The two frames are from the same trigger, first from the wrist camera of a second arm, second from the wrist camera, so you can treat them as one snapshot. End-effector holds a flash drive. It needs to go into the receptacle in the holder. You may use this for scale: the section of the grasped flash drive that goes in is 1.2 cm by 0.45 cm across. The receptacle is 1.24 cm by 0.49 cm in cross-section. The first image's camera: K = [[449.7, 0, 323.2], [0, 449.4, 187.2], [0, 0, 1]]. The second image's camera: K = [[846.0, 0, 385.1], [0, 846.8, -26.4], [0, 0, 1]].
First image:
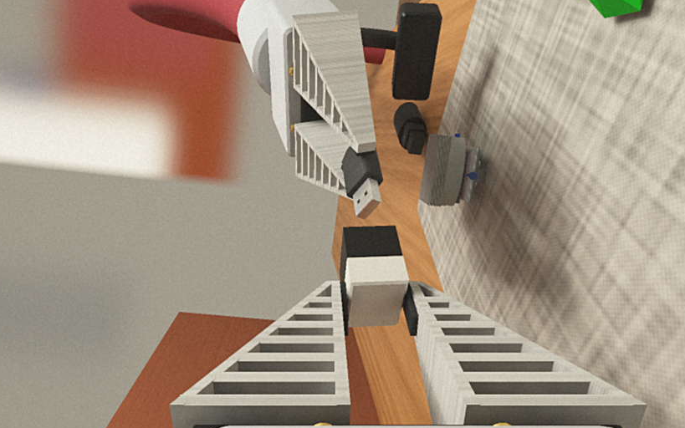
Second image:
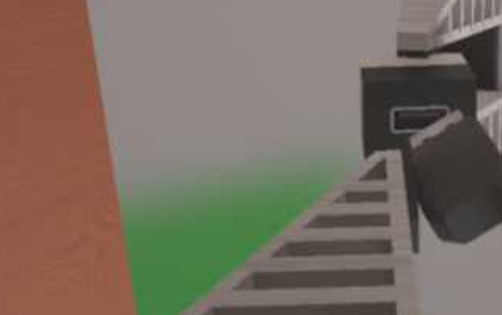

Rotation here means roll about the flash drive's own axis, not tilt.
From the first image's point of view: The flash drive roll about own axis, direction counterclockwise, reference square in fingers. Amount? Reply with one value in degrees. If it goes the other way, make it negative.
-29

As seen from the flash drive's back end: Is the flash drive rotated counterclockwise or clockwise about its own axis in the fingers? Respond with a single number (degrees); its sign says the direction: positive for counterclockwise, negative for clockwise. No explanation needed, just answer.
29

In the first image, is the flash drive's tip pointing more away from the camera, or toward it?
Toward
